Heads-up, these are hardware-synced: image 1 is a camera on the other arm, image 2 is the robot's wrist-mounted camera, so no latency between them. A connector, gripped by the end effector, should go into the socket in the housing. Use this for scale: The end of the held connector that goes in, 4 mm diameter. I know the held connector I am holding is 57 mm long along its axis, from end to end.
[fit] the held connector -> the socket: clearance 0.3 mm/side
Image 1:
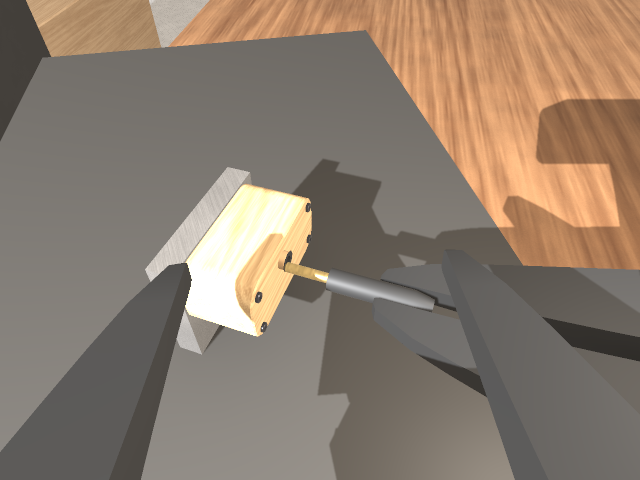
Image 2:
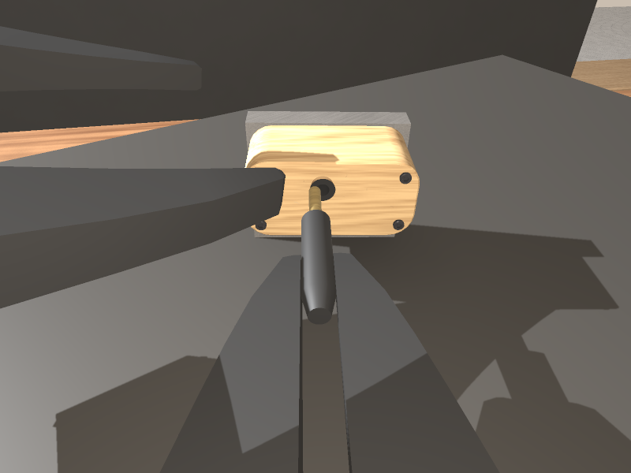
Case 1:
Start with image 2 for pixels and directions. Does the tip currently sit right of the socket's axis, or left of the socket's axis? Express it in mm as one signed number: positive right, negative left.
-2.7
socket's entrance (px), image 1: (287, 261)
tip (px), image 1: (285, 266)
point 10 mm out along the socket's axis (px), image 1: (311, 267)
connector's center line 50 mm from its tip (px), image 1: (413, 302)
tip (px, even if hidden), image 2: (314, 190)
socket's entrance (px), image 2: (322, 190)
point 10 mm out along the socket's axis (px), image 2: (323, 206)
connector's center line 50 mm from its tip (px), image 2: (318, 295)
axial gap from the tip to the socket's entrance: 0.1 mm
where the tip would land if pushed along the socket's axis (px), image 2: (314, 190)
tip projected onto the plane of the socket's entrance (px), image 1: (285, 266)
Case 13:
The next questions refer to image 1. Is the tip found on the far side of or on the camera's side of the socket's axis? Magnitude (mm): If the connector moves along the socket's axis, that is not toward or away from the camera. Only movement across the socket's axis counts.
camera's side, 1.5 mm
